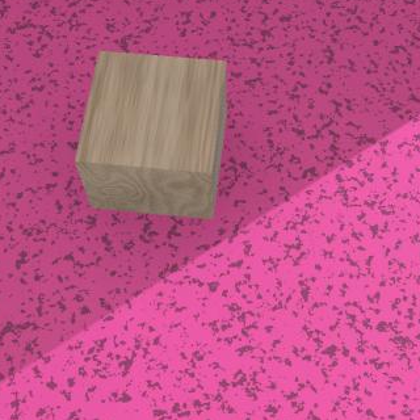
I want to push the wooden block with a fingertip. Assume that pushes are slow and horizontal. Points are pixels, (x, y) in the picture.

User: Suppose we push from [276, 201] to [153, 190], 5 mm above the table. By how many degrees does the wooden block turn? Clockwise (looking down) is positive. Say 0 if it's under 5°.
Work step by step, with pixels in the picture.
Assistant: In the picture, it goes mostly left.
The center of mass is at [157, 136]. Projected to the push's height, it's at [159, 153].
The push's line passes below the center of mass.
Pushing left, below the center of mass, turns it clockwise.
Answer: 42
